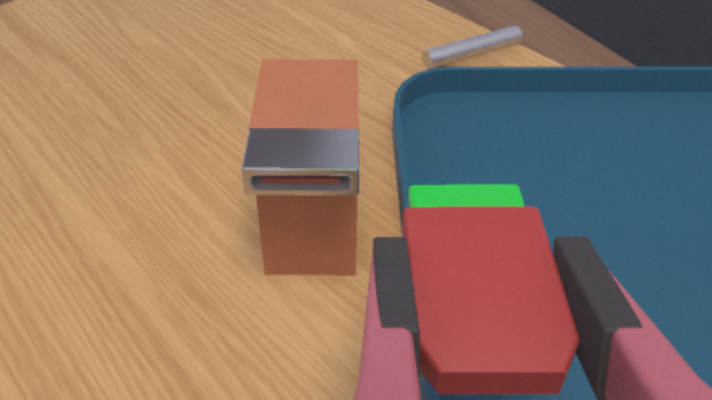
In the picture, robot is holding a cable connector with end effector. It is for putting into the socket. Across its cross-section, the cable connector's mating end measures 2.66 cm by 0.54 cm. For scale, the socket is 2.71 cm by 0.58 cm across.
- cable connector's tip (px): (463, 191)
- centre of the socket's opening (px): (300, 182)
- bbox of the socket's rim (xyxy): [251, 175, 350, 190]
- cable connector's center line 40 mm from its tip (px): (493, 348)
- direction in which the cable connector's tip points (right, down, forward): [0.01, -0.57, 0.82]
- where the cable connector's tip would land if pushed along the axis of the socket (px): (455, 152)
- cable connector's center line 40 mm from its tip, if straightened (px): (493, 348)
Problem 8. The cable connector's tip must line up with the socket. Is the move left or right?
left
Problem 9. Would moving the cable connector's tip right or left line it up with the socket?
left
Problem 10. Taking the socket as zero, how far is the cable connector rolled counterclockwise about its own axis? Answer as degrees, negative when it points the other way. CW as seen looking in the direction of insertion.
+1
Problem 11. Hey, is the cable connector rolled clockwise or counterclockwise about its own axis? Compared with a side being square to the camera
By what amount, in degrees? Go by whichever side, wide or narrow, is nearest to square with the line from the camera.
clockwise, 13 deg
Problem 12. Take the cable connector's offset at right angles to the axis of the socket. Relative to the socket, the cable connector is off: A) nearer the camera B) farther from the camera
A
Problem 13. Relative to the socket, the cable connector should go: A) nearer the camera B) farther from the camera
B
